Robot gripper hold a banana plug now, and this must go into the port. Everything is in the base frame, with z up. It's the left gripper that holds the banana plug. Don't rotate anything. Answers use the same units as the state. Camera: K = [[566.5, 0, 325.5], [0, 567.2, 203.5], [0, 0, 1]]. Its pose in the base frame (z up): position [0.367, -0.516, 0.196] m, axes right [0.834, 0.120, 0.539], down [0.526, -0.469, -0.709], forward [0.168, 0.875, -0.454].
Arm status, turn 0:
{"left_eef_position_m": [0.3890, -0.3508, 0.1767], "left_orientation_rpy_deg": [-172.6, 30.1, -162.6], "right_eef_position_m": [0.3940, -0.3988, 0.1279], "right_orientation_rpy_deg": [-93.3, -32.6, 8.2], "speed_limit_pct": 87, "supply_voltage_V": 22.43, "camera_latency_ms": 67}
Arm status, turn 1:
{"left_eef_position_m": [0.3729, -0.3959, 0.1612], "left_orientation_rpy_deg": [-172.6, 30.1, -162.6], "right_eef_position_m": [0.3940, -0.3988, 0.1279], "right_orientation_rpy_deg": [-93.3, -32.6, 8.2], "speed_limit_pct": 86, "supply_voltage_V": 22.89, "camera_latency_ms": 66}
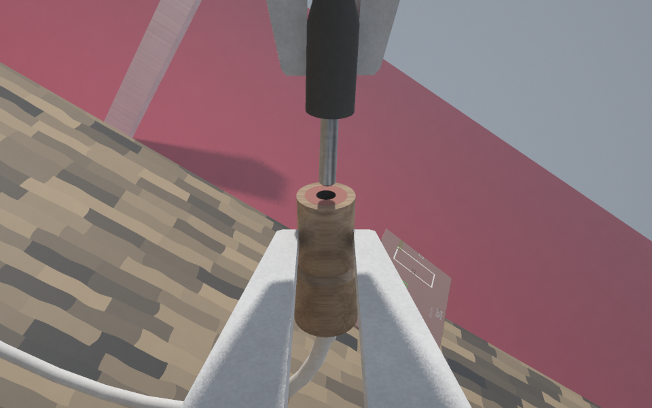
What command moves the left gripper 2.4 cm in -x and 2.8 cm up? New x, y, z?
[0.3489, -0.3959, 0.1892]
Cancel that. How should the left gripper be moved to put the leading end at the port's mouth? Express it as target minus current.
[0.0016, 0.0013, -0.0034]
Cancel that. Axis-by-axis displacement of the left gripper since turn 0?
[-0.0161, -0.0451, -0.0155]
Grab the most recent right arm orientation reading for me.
[-93.3, -32.6, 8.2]
